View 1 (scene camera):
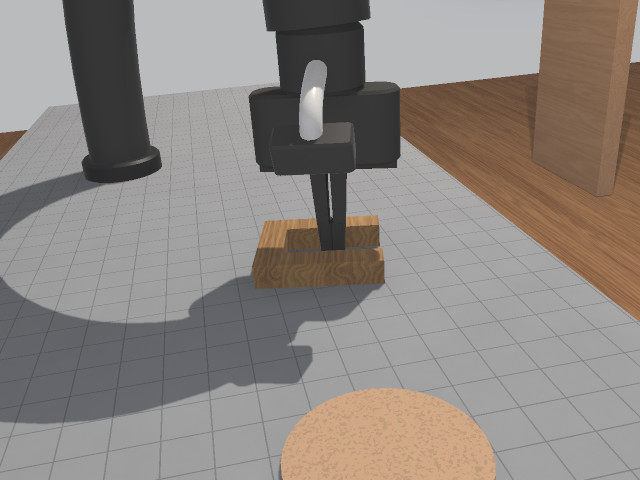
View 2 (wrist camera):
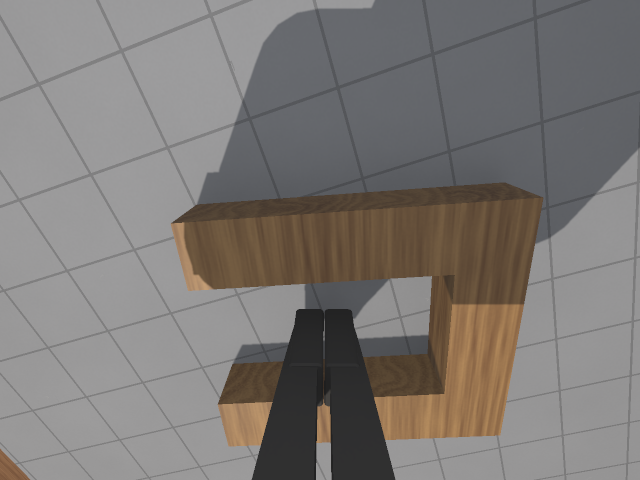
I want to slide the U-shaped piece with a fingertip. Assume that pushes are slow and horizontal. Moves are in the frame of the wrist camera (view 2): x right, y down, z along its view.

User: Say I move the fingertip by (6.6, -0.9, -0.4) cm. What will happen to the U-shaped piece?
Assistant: It slides along with almost no turn.
